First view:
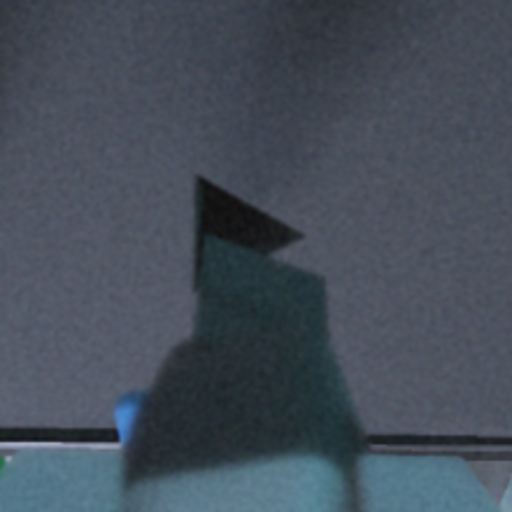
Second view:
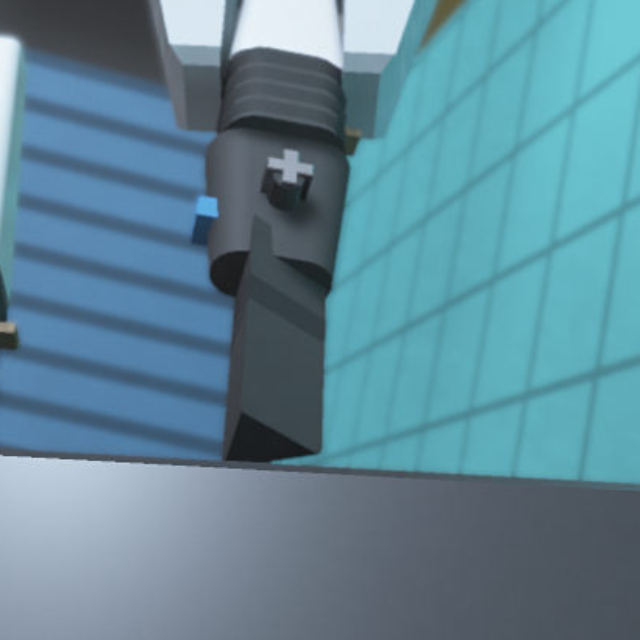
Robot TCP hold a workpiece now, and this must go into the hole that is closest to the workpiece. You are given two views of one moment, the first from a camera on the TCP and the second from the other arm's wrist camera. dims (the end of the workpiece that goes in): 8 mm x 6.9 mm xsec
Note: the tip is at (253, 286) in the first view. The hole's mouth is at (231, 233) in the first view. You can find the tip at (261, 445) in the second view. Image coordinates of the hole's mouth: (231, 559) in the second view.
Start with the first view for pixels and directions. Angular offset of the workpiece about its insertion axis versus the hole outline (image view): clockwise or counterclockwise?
counterclockwise
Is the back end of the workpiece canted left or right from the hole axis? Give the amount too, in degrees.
left, 1 degree
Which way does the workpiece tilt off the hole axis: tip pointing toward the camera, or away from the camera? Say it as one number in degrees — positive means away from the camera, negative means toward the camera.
5
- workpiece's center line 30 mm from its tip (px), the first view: (243, 479)
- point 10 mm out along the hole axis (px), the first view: (229, 292)
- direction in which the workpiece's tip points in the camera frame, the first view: [0.00, -0.18, 0.98]
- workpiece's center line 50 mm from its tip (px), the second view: (286, 13)
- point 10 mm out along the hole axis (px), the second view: (241, 435)
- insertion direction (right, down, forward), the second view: [-0.06, 0.84, -0.53]
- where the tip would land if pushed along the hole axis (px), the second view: (252, 561)
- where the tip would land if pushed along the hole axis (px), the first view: (254, 232)
